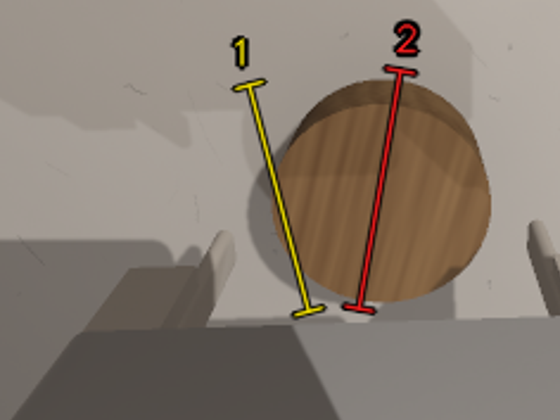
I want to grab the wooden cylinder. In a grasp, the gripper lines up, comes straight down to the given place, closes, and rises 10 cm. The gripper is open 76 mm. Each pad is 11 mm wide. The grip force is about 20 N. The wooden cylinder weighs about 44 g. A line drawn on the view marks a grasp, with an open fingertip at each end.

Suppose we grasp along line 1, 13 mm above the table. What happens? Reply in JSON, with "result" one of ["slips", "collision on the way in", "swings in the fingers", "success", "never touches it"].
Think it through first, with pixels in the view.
Open fingertips: (249, 85) and (308, 311)
Way in: clear.
The fingers overlap it by 12 mm from their tips.
They meet a corner or a slope.
That's too steep for friction to hold.
Answer: {"result": "slips"}
